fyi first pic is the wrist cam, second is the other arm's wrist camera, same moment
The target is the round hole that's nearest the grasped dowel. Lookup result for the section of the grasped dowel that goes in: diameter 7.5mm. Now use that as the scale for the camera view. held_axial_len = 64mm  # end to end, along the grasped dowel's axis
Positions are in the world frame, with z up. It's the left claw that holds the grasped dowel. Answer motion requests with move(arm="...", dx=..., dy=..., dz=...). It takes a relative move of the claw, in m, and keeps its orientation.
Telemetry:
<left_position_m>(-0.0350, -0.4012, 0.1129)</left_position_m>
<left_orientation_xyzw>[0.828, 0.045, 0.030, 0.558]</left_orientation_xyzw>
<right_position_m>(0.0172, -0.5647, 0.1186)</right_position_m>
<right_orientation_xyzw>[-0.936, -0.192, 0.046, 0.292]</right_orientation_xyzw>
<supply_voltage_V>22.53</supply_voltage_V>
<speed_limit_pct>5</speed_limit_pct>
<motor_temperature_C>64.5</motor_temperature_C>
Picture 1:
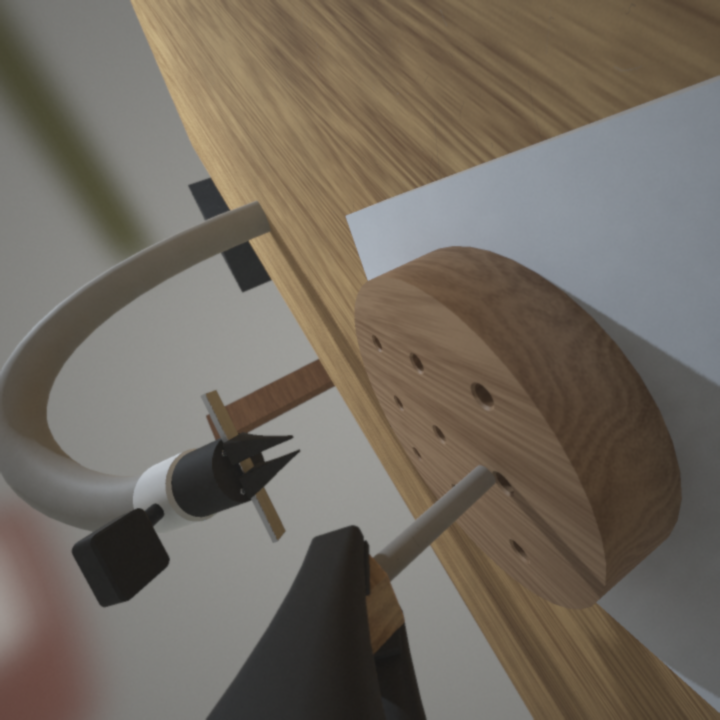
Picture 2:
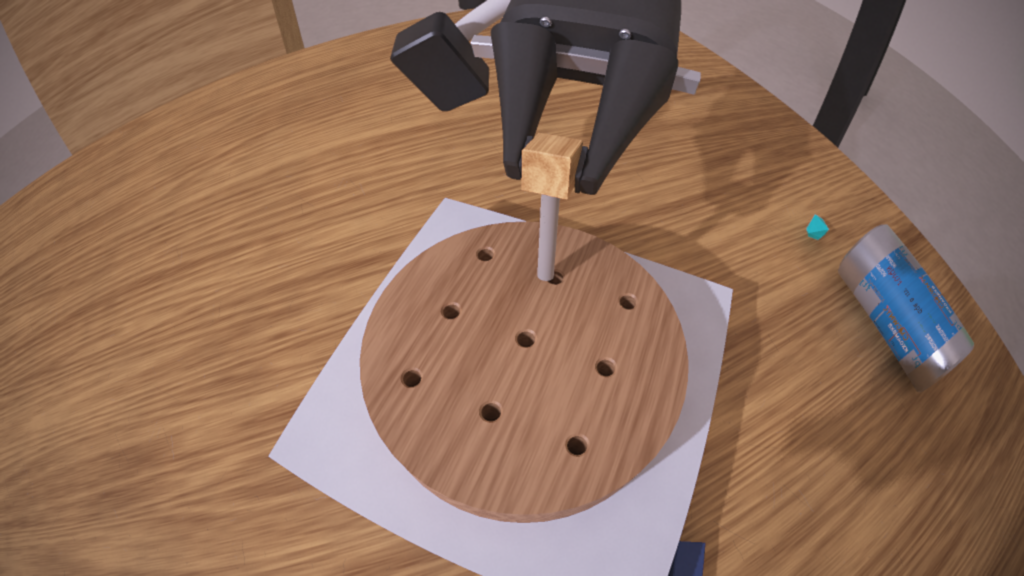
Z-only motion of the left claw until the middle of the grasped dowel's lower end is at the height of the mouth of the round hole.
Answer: move(arm="left", dx=0.0000, dy=0.0000, dz=-0.0033)
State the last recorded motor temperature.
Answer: 64.5 C
